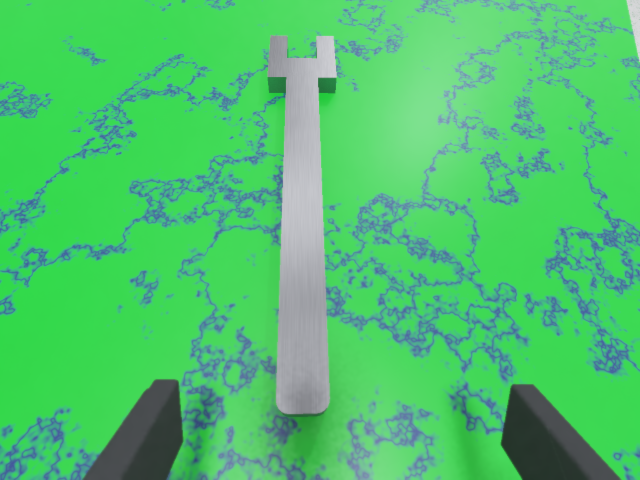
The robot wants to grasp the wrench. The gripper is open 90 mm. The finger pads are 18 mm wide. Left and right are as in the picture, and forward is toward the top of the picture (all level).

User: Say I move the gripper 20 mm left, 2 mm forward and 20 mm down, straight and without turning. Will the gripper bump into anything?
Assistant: No

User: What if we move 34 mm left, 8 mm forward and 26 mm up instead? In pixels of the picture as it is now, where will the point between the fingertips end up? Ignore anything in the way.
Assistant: [205, 359]

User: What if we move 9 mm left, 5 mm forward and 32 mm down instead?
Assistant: [311, 407]

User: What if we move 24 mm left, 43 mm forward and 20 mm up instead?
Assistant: [261, 243]
